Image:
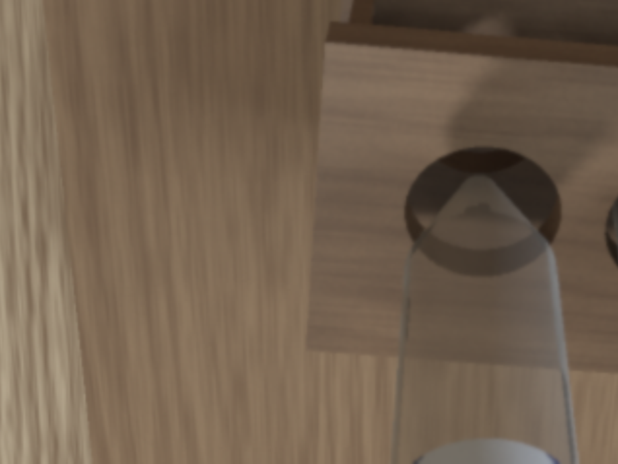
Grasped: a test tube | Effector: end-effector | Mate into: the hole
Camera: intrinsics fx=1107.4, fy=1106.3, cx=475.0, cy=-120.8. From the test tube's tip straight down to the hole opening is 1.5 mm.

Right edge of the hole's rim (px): (561, 211)
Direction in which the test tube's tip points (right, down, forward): [-0.01, -0.36, 0.93]
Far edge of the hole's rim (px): (484, 276)
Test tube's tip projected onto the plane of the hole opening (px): (478, 182)

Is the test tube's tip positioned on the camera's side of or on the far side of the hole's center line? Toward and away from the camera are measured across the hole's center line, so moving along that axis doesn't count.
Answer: Camera's side

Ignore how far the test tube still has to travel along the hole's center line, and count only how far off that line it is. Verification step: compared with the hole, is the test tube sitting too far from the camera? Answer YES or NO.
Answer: NO
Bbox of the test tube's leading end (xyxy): [461, 175, 495, 203]
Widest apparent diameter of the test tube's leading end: 34 px
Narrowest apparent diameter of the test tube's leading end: 28 px
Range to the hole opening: 15.9 cm
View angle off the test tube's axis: 36 deg
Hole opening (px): (483, 213)

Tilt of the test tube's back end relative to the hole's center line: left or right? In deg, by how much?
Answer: 0 deg
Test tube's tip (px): (478, 189)
